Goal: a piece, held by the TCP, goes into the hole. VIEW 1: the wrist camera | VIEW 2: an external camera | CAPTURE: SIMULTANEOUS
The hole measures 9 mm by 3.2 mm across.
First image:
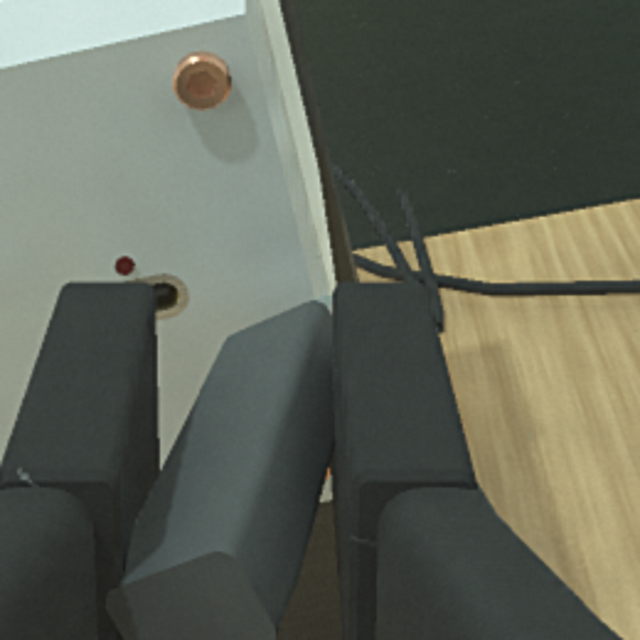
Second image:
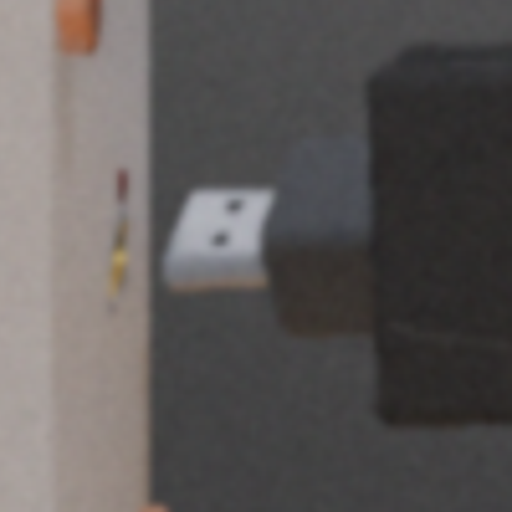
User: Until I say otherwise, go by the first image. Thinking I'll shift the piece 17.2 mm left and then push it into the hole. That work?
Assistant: Not yet. Swing the piece's rear end 14.2° right and 4.6° farther from the camera, pivoting on its tip. Turn it 17.6° clockwise, as seen from its rear end. Then make that move, and guide it straight in.
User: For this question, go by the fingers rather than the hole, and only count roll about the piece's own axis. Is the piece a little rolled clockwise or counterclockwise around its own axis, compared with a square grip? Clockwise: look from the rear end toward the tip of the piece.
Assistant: counterclockwise
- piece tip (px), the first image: (304, 315)
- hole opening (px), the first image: (135, 301)
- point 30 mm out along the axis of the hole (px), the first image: (106, 517)
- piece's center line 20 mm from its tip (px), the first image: (261, 429)
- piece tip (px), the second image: (180, 240)
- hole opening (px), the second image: (118, 258)
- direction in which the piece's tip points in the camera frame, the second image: [-0.94, 0.04, 0.33]
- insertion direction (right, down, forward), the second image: [-1.00, -0.03, 0.09]
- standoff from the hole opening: 2.1 mm
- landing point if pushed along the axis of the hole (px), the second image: (146, 239)
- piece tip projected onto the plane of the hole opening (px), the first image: (303, 303)
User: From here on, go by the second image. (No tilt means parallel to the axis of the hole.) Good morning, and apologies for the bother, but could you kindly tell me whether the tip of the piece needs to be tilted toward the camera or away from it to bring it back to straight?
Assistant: Toward
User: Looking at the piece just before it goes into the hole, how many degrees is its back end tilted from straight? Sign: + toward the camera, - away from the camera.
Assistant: +14.5°
